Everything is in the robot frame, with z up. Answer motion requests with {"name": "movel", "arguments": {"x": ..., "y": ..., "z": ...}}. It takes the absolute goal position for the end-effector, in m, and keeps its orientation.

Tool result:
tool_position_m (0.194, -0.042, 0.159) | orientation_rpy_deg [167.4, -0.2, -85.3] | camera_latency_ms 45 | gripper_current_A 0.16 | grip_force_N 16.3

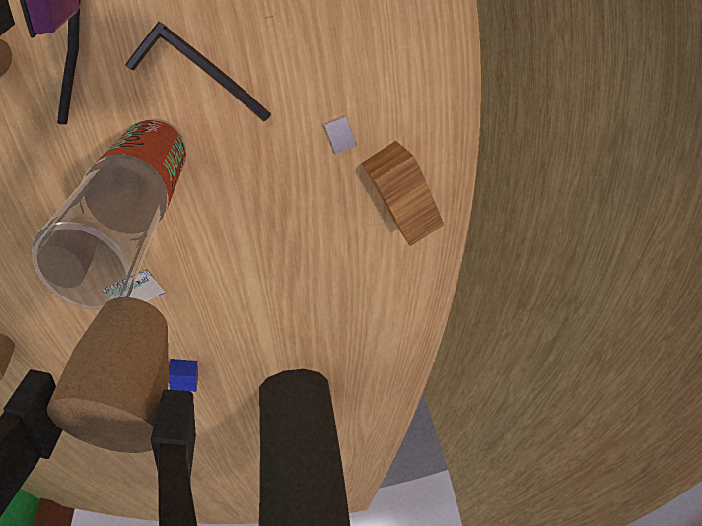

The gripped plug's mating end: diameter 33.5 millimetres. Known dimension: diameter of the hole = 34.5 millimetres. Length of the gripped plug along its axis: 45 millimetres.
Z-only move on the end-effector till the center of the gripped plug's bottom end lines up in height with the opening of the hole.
{"name": "movel", "arguments": {"x": 0.194, "y": -0.042, "z": 0.158}}
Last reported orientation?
[167.4, -0.2, -85.3]
